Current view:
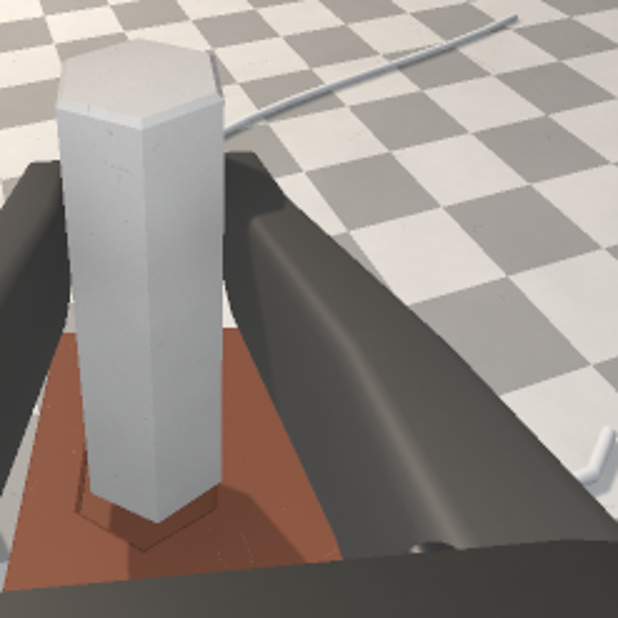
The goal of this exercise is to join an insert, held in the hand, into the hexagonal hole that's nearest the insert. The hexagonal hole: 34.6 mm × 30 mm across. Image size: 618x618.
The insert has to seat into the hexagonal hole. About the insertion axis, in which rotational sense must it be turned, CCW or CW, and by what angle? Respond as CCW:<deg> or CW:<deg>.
CW:5
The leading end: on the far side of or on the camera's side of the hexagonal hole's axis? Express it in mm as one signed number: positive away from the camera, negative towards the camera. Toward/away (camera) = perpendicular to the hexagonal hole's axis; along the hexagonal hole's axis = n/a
-5.0
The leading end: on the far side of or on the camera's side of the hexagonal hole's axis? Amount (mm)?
5.0 mm to the camera's side
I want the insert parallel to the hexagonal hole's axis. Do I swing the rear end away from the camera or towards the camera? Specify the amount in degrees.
0°
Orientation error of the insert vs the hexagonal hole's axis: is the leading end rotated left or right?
left
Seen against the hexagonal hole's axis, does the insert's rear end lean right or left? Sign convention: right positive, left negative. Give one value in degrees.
2
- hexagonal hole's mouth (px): (148, 472)
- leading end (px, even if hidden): (155, 457)
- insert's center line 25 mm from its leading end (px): (151, 375)
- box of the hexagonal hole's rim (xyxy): [80, 411, 212, 542]
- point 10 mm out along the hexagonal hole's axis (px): (145, 443)
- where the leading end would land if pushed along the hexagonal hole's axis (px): (158, 490)
